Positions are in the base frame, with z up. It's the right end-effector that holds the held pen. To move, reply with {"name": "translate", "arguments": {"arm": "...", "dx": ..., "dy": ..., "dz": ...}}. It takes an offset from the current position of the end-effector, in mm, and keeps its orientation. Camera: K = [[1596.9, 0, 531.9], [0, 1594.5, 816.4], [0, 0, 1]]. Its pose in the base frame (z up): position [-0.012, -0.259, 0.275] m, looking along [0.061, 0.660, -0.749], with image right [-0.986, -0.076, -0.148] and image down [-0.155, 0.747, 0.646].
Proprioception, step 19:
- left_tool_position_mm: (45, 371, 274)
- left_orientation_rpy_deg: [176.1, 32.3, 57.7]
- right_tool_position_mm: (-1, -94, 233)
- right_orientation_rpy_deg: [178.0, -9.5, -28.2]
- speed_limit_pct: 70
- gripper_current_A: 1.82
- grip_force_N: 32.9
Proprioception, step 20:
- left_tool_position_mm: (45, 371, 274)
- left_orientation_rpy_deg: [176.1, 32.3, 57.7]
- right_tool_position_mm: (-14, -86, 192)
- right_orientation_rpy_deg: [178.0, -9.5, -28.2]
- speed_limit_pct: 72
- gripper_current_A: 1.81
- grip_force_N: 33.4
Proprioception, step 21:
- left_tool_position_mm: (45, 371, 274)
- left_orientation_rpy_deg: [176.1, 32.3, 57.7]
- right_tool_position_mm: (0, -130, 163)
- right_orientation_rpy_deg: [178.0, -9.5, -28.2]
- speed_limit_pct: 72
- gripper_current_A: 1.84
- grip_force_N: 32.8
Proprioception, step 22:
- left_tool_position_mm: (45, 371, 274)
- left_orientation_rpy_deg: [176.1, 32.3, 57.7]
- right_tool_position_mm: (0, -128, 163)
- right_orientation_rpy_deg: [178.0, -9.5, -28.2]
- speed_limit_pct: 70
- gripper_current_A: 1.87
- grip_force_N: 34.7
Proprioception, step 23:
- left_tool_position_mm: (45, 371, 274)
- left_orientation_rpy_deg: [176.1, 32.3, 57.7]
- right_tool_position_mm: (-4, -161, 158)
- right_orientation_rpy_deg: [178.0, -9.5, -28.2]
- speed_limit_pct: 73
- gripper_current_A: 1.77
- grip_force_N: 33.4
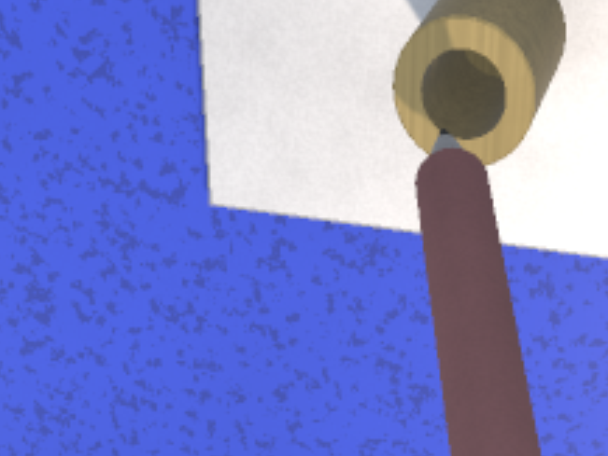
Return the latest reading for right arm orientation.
[178.0, -9.5, -28.2]

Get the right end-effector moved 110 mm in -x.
{"name": "translate", "arguments": {"arm": "right", "dx": -110, "dy": 0, "dz": 0}}
